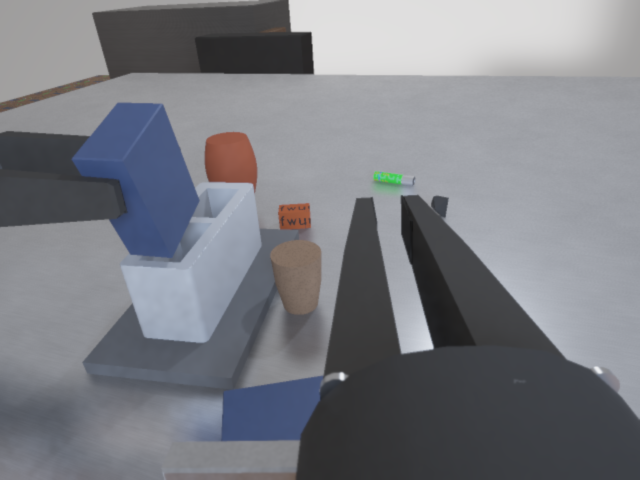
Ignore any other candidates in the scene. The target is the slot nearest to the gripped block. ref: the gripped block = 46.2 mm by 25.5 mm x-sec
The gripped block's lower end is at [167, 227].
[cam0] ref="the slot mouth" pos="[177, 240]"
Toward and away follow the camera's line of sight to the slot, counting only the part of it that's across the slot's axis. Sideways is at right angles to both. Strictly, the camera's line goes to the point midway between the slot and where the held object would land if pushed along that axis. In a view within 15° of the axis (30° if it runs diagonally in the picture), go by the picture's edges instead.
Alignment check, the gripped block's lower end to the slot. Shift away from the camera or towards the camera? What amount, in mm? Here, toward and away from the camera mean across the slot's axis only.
2.9 mm away
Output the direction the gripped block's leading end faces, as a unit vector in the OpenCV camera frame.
[0.08, 0.66, 0.75]
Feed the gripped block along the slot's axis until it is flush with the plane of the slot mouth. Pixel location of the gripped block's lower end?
[171, 244]
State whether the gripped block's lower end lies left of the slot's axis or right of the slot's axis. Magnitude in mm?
3.8 mm left
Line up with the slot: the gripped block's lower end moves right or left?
right
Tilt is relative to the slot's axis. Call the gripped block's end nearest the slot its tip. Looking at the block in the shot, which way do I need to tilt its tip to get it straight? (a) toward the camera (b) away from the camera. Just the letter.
a
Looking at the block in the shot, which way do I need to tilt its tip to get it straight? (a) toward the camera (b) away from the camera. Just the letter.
a
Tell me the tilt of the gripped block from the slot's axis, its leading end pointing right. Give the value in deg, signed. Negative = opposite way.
+7.9
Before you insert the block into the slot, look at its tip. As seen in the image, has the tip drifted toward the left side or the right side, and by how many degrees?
The right side, 7.9 degrees
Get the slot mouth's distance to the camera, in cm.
29.2 cm
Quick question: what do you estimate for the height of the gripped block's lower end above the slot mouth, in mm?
11.9
